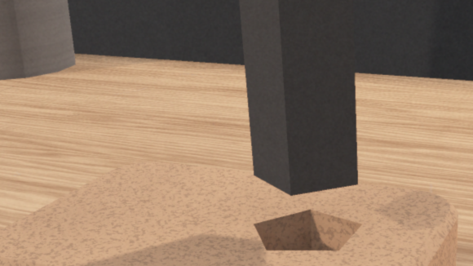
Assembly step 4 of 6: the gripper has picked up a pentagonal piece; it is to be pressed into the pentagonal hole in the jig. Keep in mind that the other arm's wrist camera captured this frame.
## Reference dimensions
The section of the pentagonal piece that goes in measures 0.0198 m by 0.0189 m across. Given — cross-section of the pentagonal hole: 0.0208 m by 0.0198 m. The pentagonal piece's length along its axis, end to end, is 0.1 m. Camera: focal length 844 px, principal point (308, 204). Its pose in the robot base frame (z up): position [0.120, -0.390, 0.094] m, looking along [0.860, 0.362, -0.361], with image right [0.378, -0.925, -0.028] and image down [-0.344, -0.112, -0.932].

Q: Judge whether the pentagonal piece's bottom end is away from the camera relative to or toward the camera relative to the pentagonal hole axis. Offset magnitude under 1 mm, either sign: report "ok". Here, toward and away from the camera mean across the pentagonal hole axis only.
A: ok
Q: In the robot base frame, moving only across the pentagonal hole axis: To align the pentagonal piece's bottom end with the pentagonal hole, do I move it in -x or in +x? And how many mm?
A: -x, 1 mm
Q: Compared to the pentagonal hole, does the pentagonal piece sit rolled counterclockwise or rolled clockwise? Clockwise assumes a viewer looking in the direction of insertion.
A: counterclockwise
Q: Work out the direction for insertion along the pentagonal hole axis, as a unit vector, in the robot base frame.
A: [0.00, 0.00, -1.00]
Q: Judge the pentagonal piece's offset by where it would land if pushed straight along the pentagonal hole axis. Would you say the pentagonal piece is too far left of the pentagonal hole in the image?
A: No
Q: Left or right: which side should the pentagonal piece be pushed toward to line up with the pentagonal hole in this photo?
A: left
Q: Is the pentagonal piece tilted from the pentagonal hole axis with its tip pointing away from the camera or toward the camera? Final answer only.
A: away
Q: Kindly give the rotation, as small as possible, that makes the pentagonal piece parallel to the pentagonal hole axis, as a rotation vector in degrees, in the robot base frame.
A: [0, 3, 0]
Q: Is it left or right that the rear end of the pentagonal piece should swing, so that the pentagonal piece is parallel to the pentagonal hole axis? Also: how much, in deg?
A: right, 1°
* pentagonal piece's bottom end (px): (310, 173)
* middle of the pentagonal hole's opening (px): (306, 230)
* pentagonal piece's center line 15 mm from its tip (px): (306, 93)
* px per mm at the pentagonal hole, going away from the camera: 2.1
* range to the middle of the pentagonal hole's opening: 15.7 cm
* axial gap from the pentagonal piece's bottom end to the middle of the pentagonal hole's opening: 11 mm
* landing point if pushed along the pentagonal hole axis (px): (312, 229)
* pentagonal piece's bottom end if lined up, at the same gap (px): (304, 174)
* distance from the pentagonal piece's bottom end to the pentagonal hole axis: 1 mm
